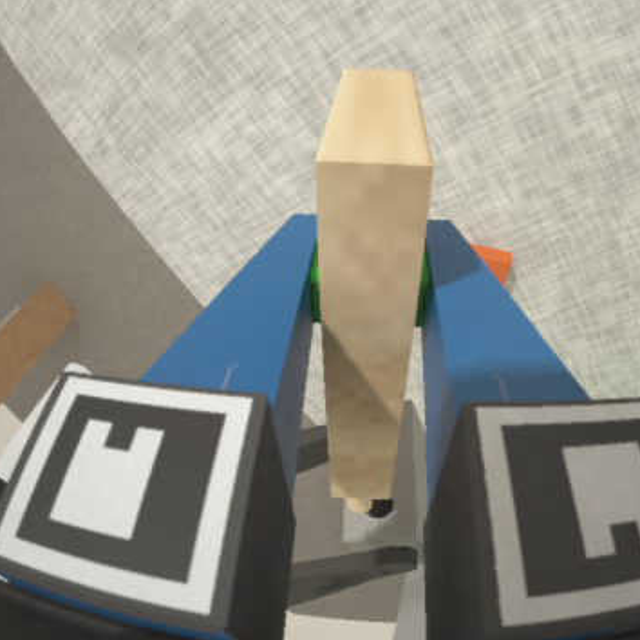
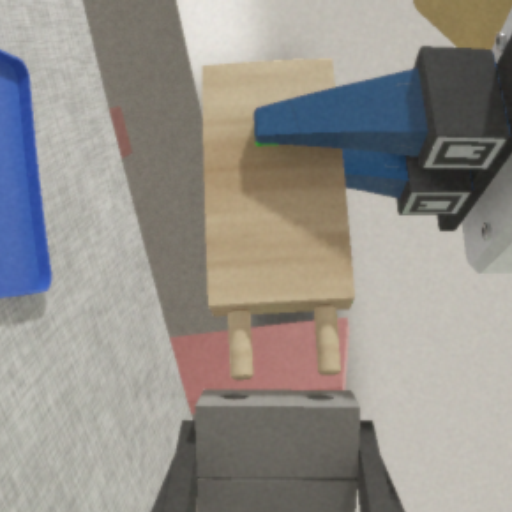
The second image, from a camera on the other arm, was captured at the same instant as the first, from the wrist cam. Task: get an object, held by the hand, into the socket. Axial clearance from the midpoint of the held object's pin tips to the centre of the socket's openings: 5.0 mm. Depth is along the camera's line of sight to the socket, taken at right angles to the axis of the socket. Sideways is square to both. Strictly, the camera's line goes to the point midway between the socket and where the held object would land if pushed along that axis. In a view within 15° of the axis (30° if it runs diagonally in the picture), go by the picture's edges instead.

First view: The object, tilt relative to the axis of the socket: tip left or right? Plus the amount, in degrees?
left, 17°
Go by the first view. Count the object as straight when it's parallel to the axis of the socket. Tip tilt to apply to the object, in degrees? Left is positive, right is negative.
-17°
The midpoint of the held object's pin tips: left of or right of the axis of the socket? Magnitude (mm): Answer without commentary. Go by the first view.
left, 3.1 mm
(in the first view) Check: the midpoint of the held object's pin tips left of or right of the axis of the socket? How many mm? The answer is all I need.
left, 3.1 mm
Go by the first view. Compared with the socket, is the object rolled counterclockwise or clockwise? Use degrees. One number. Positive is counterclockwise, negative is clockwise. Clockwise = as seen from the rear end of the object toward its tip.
0
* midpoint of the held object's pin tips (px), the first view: [361, 465]
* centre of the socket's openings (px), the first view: [379, 466]
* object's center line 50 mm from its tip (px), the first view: [368, 291]
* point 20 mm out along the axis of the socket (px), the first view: [352, 424]
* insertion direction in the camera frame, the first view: [0.27, 0.73, 0.63]
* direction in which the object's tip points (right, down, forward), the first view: [-0.04, 0.79, 0.61]
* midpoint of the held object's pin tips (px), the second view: [285, 376]
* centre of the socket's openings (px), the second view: [277, 396]
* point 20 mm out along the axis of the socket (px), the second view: [278, 307]
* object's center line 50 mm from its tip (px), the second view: [273, 167]
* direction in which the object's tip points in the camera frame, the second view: [0.05, 1.00, -0.06]
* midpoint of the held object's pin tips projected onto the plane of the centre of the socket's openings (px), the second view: [285, 399]
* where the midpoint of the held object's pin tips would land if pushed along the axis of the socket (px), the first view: [368, 474]
